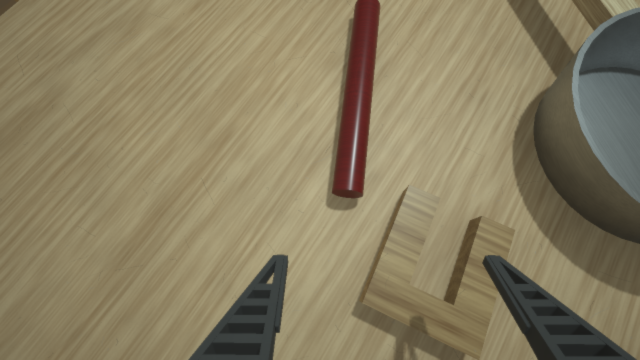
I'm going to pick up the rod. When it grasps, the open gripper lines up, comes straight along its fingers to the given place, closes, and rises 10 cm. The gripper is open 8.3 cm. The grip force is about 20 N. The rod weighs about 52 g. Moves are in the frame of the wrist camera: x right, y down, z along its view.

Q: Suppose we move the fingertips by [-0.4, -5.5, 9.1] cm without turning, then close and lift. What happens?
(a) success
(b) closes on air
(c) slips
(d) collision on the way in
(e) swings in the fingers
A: a

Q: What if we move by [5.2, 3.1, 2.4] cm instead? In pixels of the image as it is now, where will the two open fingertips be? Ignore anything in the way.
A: [395, 308] and [560, 308]

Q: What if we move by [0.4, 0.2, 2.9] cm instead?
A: [301, 249] and [461, 249]

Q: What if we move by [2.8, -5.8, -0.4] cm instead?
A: [354, 120] and [556, 120]

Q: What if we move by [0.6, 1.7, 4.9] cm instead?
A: [307, 266] and [449, 266]

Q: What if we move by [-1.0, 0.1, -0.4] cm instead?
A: [263, 262] and [463, 263]

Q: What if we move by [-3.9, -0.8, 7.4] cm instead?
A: [241, 218] and [366, 218]
